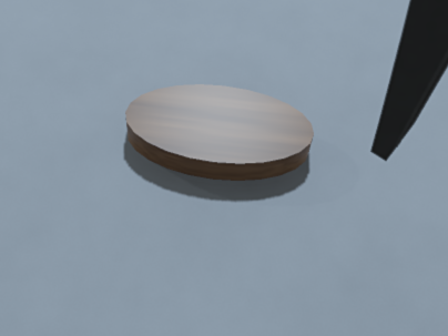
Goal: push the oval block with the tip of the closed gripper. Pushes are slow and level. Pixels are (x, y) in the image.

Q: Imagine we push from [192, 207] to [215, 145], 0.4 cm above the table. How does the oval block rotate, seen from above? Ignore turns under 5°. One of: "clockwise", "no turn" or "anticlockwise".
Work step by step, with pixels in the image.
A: In the image, it goes mostly up.
The center of mass is at [218, 132]. Projected to the push's height, it's at [218, 137].
The push's line passes through the center of mass.
Pushing up, through the center of mass, slides it with almost no turn.
Answer: no turn
